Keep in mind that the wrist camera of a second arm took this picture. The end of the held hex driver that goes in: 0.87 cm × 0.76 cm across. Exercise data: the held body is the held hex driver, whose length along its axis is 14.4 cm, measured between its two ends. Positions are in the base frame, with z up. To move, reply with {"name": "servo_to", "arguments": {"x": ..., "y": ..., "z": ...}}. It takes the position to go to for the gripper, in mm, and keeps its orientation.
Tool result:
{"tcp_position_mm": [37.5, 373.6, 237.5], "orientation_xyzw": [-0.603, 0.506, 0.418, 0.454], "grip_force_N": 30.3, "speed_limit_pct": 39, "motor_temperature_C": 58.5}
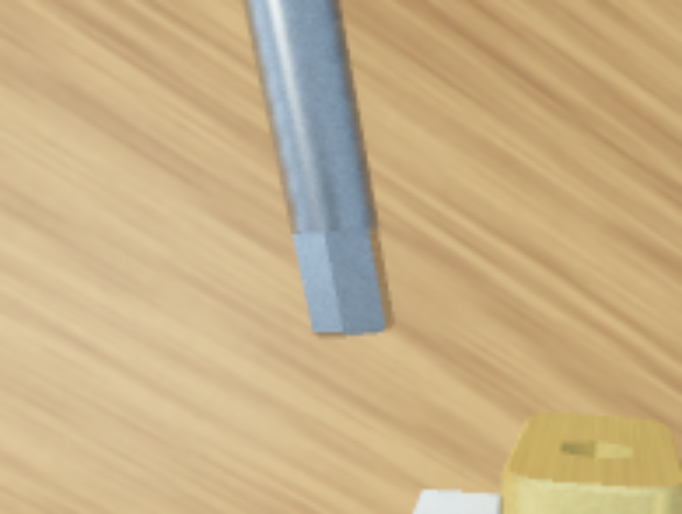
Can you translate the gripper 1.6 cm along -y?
{"name": "servo_to", "arguments": {"x": 37.5, "y": 357.6, "z": 237.5}}
